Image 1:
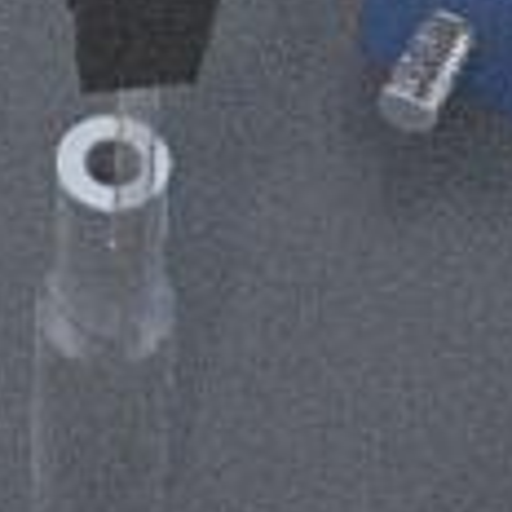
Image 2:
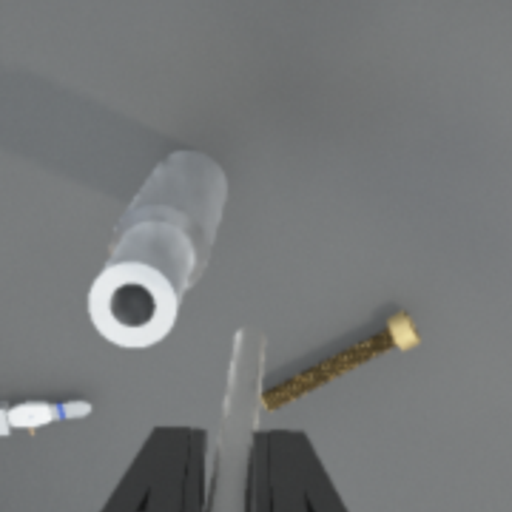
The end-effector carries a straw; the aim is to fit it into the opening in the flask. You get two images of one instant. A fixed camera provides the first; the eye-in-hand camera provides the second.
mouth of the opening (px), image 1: (113,162)
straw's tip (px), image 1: (130,245)
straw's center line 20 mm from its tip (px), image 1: (135,157)
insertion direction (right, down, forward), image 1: [0.03, 0.64, 0.77]
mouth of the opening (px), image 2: (132,305)
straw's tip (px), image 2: (250,339)
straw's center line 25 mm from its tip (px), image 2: (242,399)
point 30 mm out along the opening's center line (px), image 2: (103,367)
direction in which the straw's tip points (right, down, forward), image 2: [0.11, -0.30, 0.95]
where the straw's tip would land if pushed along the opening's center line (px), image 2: (253,317)
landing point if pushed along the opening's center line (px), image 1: (127,294)

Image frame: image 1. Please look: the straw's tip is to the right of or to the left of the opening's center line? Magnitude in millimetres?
2.8 mm right

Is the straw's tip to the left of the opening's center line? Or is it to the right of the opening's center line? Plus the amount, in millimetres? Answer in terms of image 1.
2.8 mm right

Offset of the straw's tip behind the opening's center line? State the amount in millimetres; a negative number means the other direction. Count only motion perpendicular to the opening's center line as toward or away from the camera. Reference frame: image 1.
-19.9

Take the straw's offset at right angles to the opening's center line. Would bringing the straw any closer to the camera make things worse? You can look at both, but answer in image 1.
Yes
